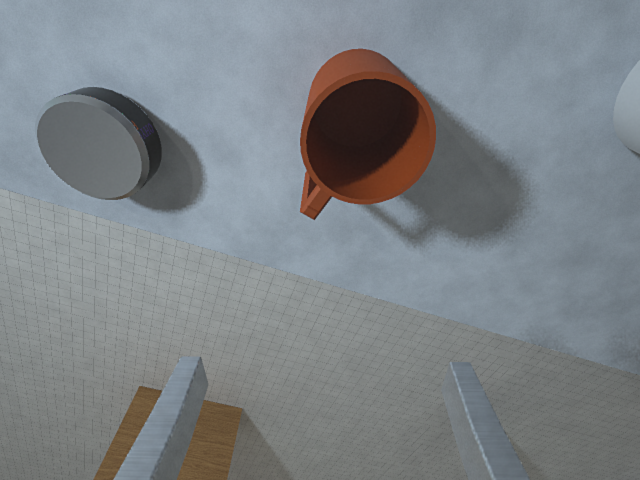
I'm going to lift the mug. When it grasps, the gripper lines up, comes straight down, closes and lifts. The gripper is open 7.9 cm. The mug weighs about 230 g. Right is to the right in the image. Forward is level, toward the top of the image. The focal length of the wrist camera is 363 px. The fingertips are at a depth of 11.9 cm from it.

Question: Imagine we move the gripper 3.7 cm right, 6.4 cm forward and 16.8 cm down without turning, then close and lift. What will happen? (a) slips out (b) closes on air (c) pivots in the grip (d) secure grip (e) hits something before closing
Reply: e

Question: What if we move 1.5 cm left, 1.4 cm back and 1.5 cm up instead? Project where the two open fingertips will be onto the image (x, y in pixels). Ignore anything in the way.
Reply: [151, 439] and [401, 445]

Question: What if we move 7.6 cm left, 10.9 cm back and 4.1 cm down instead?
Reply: [130, 425] and [262, 428]

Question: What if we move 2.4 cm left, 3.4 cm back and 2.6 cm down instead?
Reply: [181, 368] and [359, 372]

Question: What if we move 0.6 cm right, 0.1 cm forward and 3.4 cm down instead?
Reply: [244, 297] and [439, 300]

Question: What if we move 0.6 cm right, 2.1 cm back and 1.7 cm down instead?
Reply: [240, 368] and [438, 373]

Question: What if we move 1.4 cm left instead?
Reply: [164, 370] and [402, 375]

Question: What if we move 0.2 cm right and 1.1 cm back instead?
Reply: [217, 392] and [445, 397]
